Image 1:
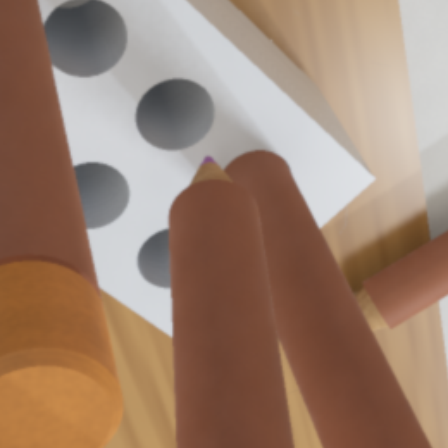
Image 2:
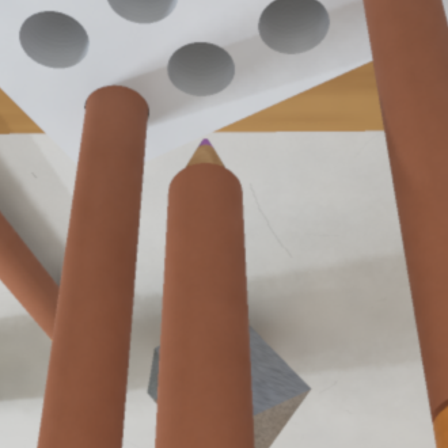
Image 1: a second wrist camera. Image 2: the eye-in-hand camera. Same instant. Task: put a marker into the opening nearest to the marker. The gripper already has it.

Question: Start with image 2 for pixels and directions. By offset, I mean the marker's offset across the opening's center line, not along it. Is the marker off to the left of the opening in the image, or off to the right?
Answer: It's off to the right.

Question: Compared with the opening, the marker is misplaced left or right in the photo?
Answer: Right

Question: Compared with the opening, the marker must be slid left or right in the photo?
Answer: Left

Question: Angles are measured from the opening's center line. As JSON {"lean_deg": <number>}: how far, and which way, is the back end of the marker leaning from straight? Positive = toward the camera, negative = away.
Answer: {"lean_deg": 9}

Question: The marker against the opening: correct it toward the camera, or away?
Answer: toward the camera

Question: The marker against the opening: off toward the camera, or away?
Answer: away

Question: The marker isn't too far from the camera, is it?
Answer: Yes, it is.
